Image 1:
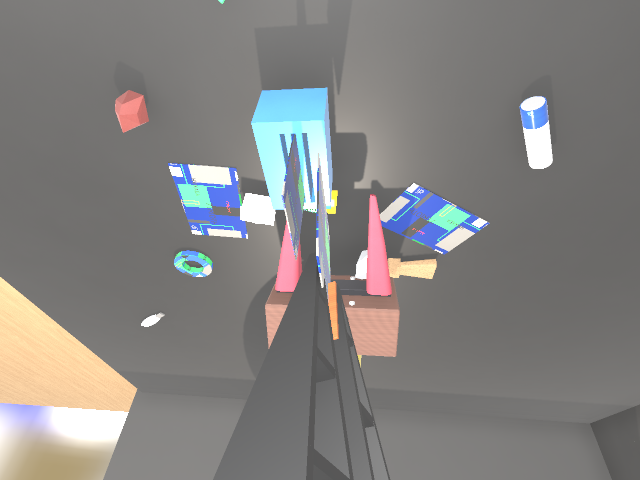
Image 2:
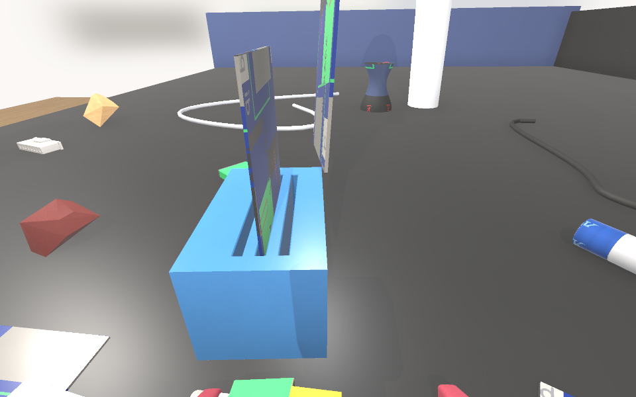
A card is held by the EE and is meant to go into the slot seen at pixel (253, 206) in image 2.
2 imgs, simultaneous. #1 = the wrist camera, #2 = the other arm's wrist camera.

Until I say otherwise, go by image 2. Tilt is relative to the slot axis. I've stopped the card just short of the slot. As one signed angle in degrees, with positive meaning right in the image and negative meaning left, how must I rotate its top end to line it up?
-5.3°
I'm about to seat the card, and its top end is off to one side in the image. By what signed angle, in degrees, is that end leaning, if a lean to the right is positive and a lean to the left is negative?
5.3°
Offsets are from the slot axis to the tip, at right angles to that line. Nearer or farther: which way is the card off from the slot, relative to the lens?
Nearer
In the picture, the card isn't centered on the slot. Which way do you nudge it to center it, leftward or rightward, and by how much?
Leftward, 23 mm
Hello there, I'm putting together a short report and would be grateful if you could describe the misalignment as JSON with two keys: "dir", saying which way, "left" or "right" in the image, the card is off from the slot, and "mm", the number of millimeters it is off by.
{"dir": "right", "mm": 23}
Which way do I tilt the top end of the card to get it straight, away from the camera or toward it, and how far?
Toward the camera, 10.0 degrees
